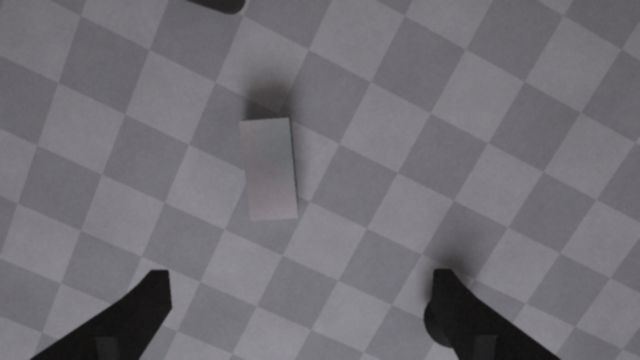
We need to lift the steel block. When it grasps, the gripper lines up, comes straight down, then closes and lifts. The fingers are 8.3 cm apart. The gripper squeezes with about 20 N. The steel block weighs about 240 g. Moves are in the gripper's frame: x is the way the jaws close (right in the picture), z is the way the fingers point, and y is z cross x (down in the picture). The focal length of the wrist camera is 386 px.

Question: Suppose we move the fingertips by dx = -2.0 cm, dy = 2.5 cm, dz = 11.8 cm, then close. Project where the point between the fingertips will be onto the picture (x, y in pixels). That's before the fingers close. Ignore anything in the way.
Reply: [275, 231]

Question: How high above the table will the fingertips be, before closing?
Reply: 0.9 cm

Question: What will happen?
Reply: The fingers miss it, and close on air.

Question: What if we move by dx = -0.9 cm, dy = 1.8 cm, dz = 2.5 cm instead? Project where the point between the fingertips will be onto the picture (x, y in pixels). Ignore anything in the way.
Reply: [280, 299]

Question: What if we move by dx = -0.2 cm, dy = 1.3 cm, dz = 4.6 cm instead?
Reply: [300, 264]

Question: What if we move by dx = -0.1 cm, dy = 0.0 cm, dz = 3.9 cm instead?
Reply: [303, 242]

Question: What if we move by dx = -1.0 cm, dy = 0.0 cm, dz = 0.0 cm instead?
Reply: [271, 288]
